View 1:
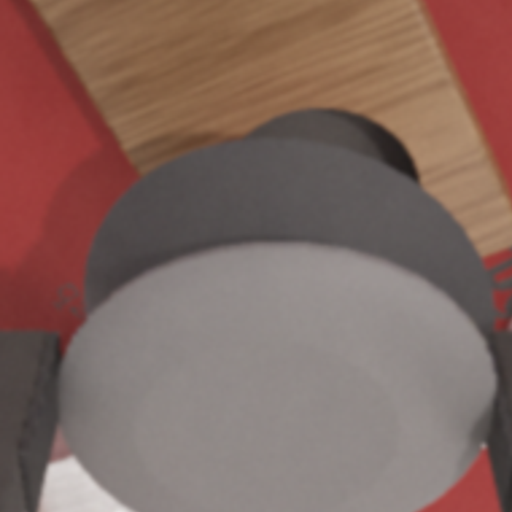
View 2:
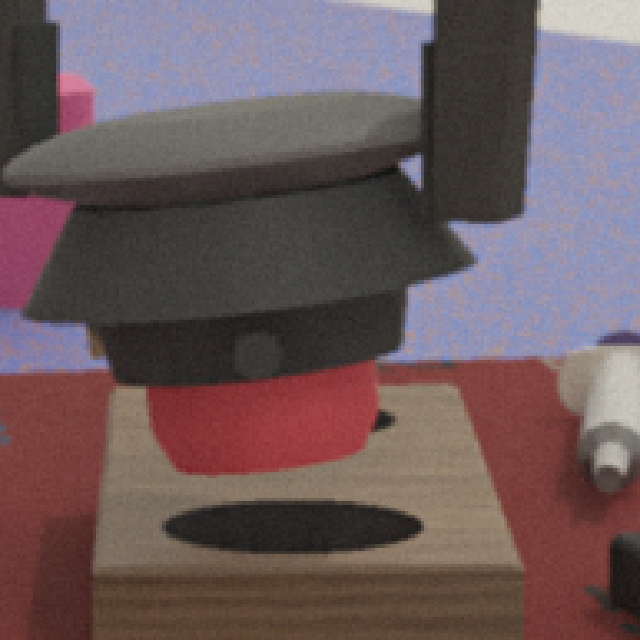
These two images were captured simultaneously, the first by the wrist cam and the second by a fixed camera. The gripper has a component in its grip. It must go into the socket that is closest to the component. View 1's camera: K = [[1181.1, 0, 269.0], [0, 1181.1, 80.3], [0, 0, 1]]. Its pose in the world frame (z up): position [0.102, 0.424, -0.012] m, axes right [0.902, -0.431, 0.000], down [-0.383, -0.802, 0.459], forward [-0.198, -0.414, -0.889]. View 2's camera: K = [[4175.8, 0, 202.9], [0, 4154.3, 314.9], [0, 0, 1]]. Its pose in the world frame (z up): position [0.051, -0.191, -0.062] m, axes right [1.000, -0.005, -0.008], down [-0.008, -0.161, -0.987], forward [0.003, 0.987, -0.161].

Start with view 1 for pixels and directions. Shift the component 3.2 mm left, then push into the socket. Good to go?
No. That move goes the wrong way. Tilt the component's back end 7.1° right, pivoting on its tip. Move the component 3.2 mm right. Then guide it straight in.
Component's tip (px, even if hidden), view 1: (301, 226)
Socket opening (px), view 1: (319, 197)
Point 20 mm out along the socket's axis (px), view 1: (324, 270)
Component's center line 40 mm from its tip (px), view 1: (269, 406)
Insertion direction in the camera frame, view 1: [0.00, -0.46, 0.89]
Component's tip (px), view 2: (270, 457)
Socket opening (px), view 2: (293, 526)
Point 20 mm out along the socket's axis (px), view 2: (292, 371)
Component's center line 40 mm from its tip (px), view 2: (231, 145)
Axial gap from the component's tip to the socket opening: 8.7 mm
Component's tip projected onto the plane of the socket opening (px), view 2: (270, 523)
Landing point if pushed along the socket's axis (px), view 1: (299, 196)
